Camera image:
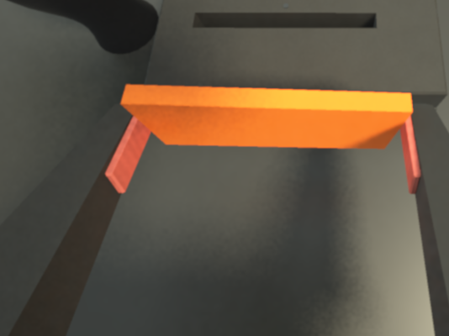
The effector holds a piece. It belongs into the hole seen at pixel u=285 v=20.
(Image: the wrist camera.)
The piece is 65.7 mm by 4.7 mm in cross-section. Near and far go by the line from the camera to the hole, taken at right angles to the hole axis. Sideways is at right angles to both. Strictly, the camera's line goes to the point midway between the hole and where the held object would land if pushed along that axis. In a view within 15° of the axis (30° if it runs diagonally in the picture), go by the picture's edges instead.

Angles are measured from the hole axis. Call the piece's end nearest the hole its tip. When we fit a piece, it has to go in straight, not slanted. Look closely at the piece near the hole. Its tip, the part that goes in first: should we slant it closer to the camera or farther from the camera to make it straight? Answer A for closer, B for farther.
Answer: B
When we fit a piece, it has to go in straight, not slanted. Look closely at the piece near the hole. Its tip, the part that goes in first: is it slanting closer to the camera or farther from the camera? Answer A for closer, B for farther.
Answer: A
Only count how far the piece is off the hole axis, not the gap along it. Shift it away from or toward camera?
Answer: Away
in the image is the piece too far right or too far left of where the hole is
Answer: too far left
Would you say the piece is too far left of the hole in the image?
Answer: Yes
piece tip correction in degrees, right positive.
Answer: 6
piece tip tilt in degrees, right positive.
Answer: -6
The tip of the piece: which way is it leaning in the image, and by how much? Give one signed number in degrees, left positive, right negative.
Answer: 6°
